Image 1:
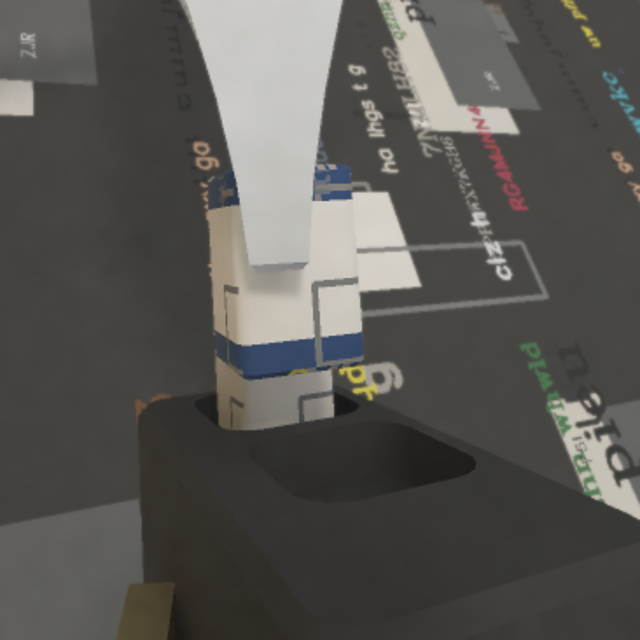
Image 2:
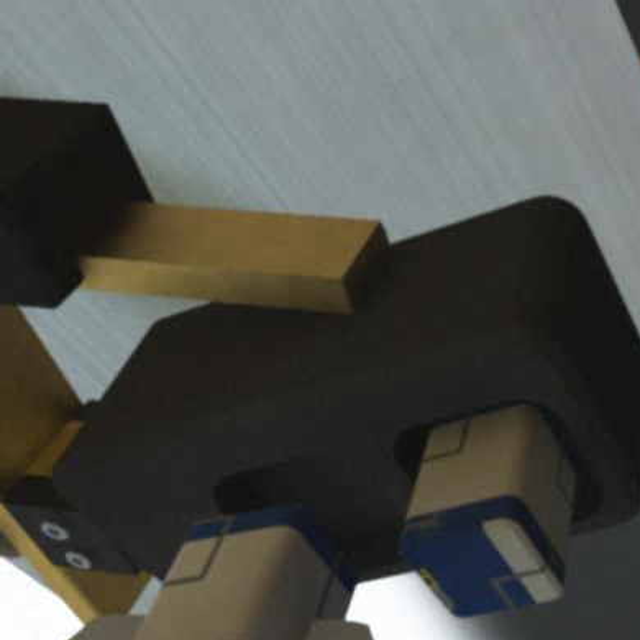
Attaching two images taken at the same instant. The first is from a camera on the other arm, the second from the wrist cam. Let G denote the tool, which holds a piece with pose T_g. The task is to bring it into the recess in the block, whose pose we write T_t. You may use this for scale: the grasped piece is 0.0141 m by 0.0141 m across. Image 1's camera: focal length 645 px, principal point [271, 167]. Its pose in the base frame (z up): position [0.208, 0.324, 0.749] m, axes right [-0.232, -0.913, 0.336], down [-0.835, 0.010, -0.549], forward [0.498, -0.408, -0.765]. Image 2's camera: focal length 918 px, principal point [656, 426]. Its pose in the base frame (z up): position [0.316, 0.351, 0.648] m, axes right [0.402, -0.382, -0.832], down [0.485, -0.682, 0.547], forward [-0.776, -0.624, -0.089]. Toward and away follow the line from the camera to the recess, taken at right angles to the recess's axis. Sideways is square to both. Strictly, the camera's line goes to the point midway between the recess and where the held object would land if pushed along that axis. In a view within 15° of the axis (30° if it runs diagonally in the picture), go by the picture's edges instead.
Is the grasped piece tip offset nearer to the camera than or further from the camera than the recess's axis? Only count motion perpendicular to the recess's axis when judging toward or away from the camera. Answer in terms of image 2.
Nearer

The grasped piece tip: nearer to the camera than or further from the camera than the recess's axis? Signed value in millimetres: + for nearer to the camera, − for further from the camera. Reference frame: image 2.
7

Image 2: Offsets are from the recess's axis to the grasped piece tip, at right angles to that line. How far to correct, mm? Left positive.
-3 mm

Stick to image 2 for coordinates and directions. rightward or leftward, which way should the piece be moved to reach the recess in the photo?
rightward

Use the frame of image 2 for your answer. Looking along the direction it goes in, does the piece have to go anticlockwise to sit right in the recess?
Yes

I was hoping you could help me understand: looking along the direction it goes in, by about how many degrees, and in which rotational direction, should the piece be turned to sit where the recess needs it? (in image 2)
4° counterclockwise

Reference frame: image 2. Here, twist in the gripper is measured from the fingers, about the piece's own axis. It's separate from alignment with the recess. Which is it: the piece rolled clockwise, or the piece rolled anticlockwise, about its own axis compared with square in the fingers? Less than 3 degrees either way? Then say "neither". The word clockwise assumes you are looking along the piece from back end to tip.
Anticlockwise

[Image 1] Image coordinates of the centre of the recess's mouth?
[356, 455]

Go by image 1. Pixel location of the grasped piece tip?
[286, 361]

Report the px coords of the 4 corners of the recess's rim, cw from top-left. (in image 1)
[236, 444], [388, 417], [498, 468], [309, 511]

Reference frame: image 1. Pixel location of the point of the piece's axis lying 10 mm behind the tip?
[281, 273]

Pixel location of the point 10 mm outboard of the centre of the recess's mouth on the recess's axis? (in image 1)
[350, 364]

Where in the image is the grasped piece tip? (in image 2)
[280, 549]

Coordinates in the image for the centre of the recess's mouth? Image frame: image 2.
[319, 521]

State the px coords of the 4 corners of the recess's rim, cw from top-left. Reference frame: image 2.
[194, 484], [345, 443], [435, 555], [297, 586]

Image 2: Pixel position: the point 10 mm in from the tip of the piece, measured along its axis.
[248, 623]

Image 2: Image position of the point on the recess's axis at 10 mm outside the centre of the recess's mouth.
[295, 584]

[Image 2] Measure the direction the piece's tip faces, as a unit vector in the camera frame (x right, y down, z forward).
[0.03, -0.68, 0.74]

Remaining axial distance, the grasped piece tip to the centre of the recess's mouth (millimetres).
11 mm

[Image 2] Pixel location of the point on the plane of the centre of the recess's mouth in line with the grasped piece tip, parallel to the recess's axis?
[308, 481]

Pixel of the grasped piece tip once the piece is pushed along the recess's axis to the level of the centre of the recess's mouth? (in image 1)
[292, 458]
